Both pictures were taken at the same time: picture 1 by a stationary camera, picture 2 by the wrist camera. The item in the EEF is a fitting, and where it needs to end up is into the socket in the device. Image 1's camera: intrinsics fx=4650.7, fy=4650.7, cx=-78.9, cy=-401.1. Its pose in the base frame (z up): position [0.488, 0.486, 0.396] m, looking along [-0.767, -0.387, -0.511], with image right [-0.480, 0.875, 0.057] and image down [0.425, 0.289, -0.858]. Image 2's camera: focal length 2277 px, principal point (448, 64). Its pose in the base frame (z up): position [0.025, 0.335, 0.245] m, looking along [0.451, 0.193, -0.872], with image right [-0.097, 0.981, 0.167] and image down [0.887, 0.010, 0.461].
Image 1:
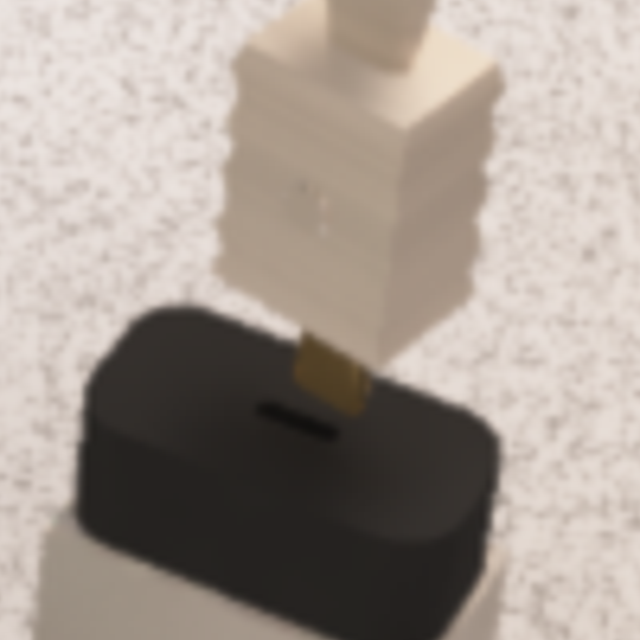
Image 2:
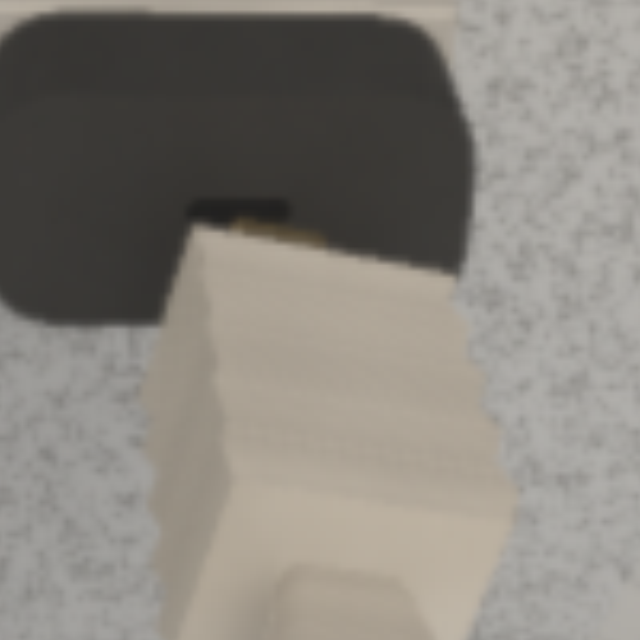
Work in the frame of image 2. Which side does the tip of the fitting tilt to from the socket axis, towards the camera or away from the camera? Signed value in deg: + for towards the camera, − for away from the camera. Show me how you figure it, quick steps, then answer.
If it were straight, the fitting would be seen about 32° from end-on
It's seen about 33° from end-on
Its rear end leans 33 - 32 = 1° away from the camera, so its tip points towards the camera
Answer: 1
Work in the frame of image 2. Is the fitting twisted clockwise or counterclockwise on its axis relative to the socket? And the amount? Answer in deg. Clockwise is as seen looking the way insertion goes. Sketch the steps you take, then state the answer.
Across its tip, its midline runs from (232, 227) to (322, 245)
Matched to the socket, that would run from (231, 236) to (324, 236)
So it's rolled about 13° clockwise
Answer: 13 degrees clockwise
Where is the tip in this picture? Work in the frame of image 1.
(328, 395)
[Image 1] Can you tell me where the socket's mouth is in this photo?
(297, 421)
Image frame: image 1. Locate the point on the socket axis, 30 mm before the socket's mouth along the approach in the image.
(326, 196)
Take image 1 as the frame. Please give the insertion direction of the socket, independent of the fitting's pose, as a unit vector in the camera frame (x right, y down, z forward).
[-0.06, 0.86, 0.51]
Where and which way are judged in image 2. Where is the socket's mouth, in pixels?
(239, 212)
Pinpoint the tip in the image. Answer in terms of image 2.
(278, 236)
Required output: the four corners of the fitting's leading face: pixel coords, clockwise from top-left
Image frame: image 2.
(236, 218), (325, 235), (319, 254), (229, 237)
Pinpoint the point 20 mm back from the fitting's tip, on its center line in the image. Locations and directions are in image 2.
(303, 374)
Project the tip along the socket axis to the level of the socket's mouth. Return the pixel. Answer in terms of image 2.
(272, 208)
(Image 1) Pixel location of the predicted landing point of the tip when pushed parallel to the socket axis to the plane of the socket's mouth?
(324, 429)
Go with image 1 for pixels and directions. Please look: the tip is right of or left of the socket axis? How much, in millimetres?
2.9 mm right
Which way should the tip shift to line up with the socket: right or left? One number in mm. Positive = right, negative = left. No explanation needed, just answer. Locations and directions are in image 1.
-2.9
